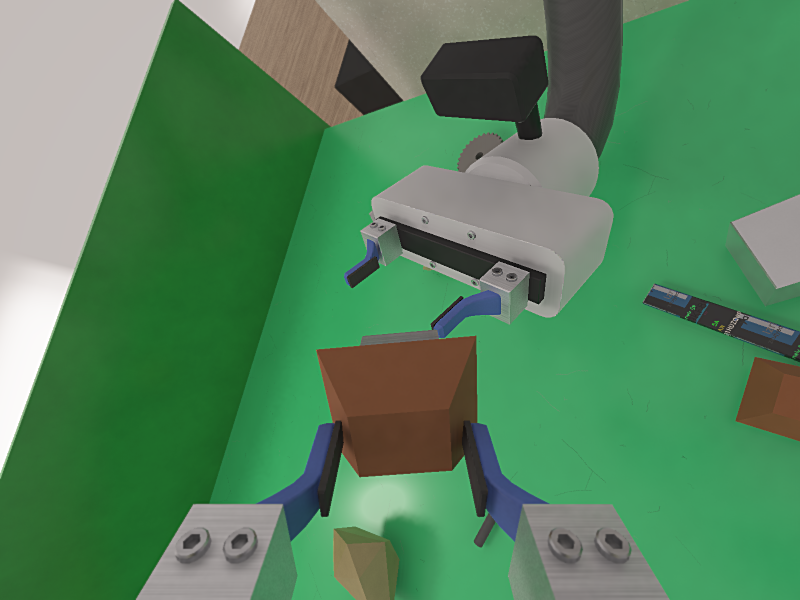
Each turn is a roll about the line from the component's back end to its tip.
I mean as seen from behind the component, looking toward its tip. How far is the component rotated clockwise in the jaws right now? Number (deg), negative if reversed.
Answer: -6
